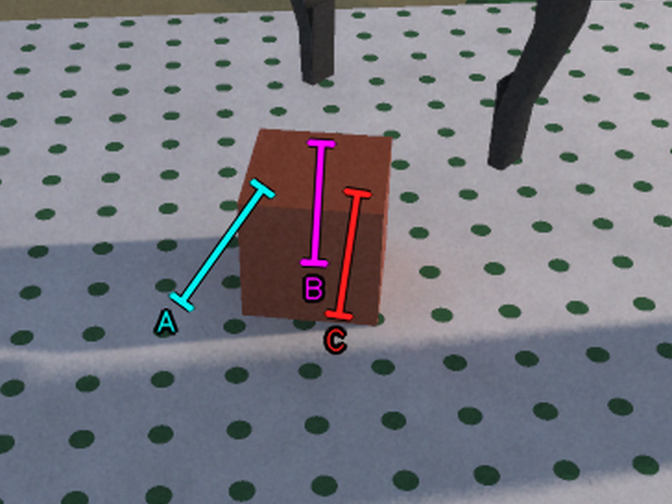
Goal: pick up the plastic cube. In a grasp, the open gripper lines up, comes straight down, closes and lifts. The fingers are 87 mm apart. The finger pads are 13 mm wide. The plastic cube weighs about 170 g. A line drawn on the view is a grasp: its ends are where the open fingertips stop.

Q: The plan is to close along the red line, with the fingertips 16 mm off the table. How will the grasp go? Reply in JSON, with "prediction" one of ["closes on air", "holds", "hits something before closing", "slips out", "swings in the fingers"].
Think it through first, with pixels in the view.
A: Open fingertips: [338, 315] and [357, 193]
Way in: clear.
The fingers overlap it by 41 mm from their tips.
Width at the pads: 57 mm
Once gripped, the pads press on it head-on.
Weight: about 170 g
Center of mass: [317, 225], 14 mm horizontally from the middle of where it's gripped
The pads can hold that.
Answer: {"prediction": "holds"}
